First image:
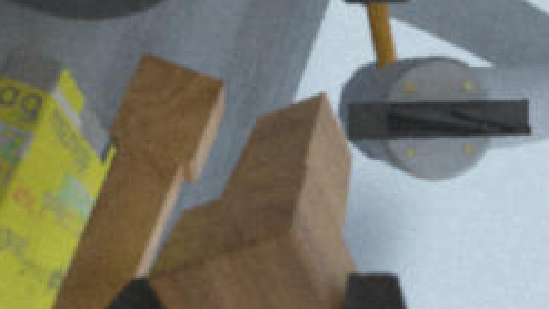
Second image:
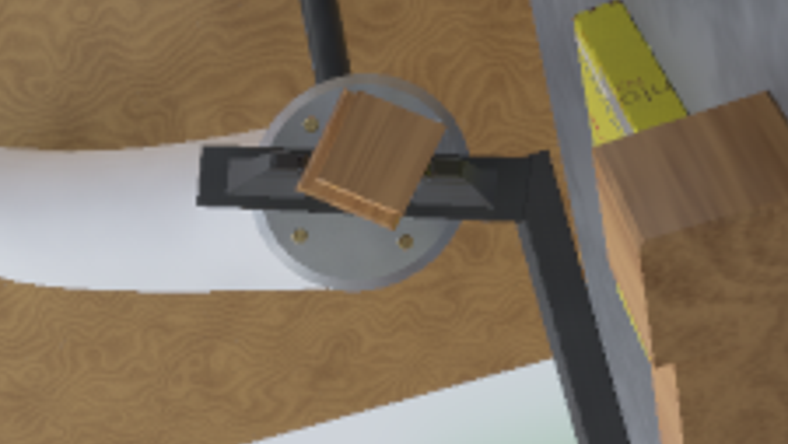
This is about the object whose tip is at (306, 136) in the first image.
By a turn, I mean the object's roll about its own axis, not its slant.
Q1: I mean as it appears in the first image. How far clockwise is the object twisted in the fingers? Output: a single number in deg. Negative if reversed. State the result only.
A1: -20
